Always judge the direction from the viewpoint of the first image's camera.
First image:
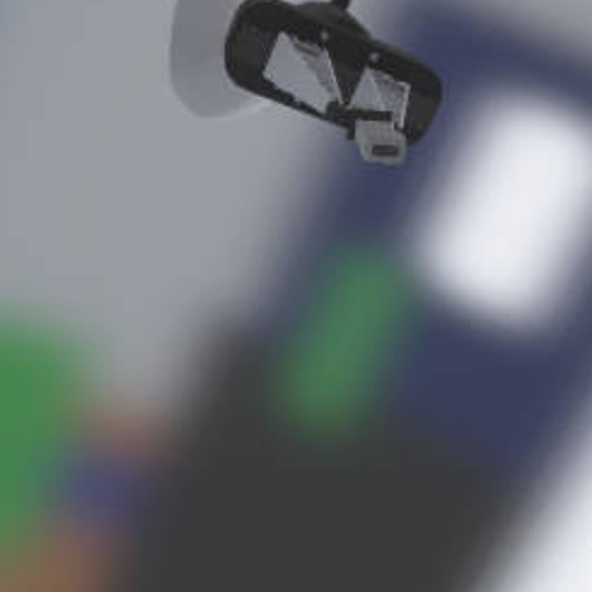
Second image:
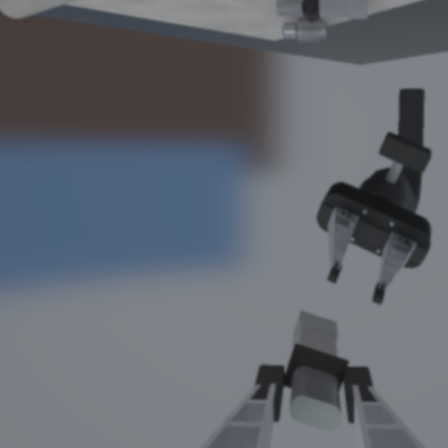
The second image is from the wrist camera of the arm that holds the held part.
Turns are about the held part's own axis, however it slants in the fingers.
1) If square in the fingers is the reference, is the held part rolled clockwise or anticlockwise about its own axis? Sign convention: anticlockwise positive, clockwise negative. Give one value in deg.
17
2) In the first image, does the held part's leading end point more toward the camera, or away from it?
toward
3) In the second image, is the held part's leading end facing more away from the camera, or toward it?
away
